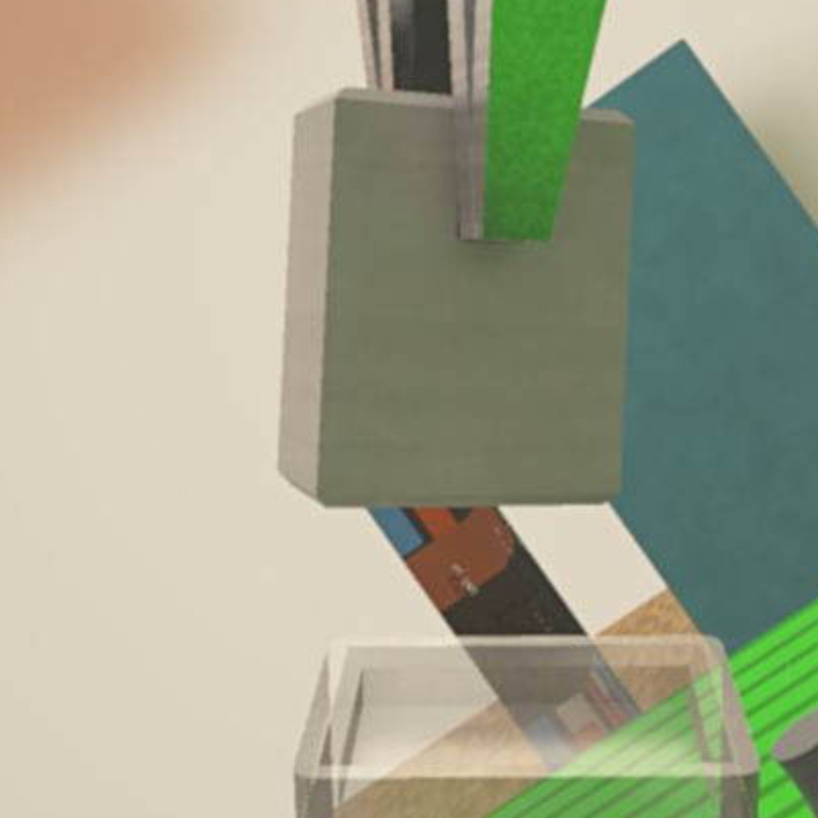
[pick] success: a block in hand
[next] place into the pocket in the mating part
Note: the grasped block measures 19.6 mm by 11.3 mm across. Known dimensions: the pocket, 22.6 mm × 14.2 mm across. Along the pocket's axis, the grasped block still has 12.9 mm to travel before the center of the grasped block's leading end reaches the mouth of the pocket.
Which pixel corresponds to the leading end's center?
(444, 495)

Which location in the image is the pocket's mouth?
(525, 699)

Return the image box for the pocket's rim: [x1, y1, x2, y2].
[337, 650, 715, 756]

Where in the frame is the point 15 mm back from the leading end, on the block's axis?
(455, 263)

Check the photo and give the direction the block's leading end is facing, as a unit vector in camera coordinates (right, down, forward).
[-0.04, 1.00, -0.02]

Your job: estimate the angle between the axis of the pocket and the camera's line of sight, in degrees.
63.4 deg

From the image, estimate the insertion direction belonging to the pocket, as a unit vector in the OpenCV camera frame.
[0.01, 0.99, 0.17]

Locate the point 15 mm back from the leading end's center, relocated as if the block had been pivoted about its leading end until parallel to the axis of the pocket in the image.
(440, 266)

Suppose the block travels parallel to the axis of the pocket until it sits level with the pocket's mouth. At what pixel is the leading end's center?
(448, 682)

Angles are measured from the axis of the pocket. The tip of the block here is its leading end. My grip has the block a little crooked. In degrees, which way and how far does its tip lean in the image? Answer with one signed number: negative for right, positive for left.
3.4°

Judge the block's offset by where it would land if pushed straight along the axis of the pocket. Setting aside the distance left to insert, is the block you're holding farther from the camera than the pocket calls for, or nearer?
Farther

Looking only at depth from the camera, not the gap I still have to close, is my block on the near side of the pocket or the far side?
It's on the far side.

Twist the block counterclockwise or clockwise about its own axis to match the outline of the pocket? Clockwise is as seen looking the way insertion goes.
clockwise

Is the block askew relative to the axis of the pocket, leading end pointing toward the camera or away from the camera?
toward
